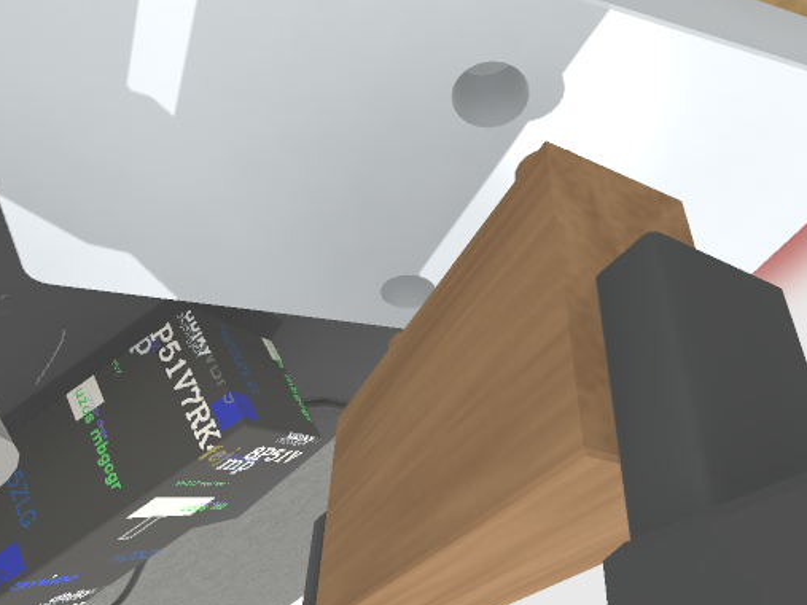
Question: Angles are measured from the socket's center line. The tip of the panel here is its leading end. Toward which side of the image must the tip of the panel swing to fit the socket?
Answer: Left

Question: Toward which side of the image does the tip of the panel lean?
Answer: Right

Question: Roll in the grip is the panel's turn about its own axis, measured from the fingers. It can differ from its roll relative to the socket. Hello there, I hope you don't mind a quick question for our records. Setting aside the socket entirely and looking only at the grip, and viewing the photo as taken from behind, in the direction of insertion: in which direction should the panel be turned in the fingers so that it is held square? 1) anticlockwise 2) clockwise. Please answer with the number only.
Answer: 2

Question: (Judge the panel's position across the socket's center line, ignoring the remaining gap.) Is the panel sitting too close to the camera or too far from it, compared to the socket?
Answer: Too far

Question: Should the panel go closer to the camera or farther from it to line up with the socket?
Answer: Closer

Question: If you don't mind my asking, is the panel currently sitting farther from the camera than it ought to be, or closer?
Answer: farther

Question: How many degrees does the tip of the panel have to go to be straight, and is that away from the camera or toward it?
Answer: 3°, toward the camera

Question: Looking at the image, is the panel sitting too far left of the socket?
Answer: No

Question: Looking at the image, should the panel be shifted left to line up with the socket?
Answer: Yes

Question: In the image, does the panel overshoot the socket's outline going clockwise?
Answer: Yes.

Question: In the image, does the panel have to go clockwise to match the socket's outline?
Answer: No.

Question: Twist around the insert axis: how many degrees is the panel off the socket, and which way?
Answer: 9°, clockwise
